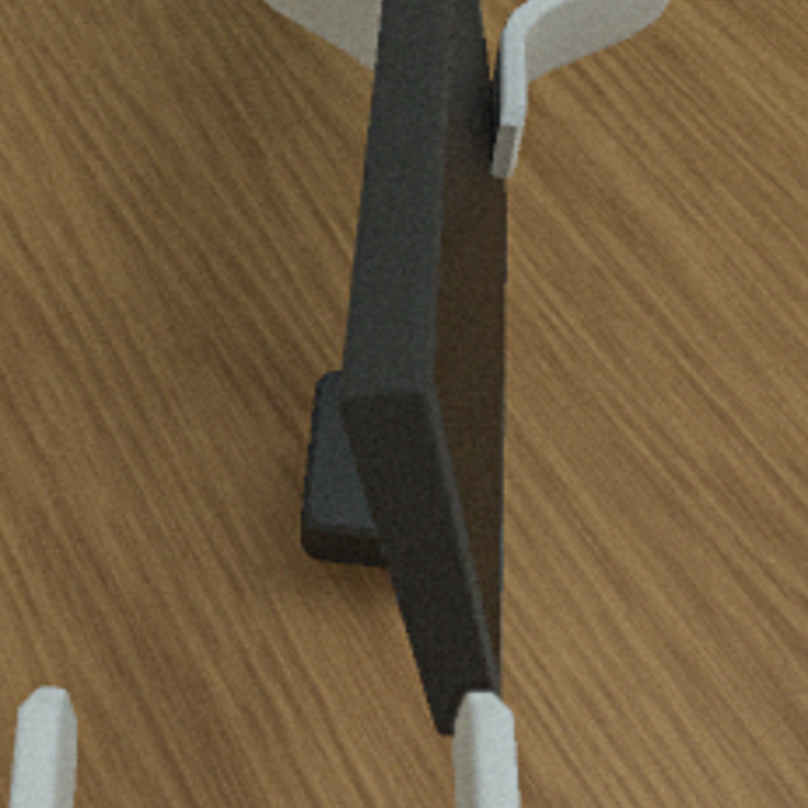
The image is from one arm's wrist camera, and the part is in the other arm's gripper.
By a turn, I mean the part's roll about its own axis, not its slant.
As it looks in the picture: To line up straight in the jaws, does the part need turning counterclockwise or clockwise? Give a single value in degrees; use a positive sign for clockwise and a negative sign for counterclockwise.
+17
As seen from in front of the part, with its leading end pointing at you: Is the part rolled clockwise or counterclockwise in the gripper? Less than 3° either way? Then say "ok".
Counterclockwise
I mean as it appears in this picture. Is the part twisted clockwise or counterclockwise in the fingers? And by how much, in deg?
Counterclockwise, 17°
